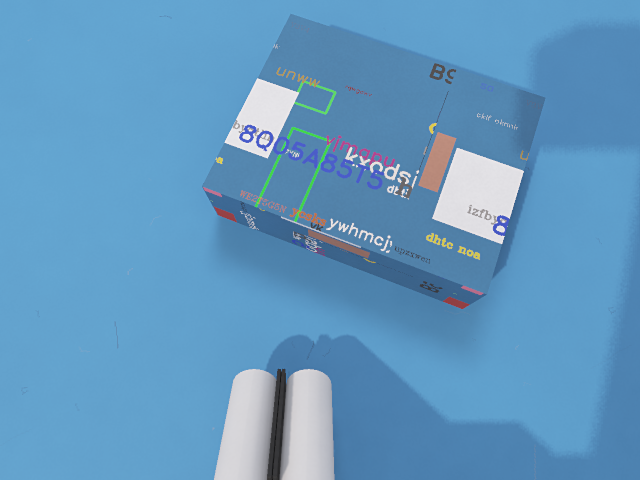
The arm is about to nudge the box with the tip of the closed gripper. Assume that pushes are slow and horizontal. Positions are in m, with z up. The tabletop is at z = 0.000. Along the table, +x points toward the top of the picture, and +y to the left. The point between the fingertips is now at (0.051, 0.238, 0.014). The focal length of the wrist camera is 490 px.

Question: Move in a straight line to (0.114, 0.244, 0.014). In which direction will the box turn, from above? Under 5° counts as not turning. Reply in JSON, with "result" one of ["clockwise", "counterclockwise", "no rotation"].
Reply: {"result": "clockwise"}

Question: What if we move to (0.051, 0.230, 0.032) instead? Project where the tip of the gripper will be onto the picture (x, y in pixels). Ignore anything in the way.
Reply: (311, 384)

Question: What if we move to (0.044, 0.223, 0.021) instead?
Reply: (336, 413)

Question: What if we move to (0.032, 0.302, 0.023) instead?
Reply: (32, 462)

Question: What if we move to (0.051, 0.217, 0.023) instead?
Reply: (359, 386)
